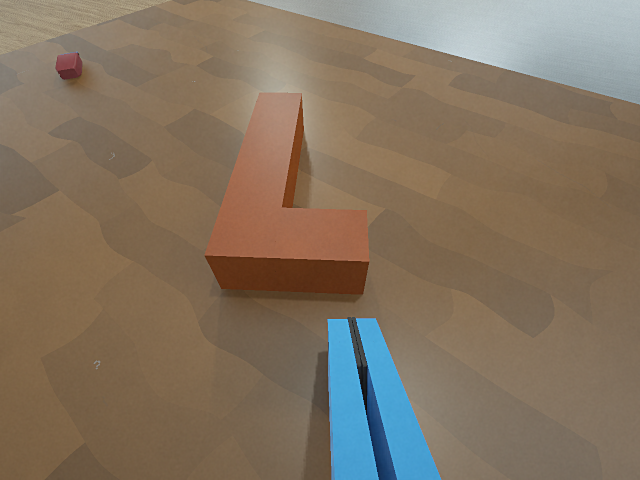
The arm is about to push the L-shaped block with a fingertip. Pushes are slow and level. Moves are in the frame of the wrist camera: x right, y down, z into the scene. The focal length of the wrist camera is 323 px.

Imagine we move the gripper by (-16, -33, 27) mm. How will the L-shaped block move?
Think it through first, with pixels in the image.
The push goes from (351, 345) to (308, 250).
In the image, it goes mostly up.
The center of mass is at (278, 189).
The push's line passes through the center of mass.
Pushing up, through the center of mass, slides it with almost no turn.
Answer: It slides along with almost no turn.

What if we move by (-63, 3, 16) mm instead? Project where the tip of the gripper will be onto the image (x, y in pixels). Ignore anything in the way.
(196, 339)

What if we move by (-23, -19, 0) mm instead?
(289, 294)
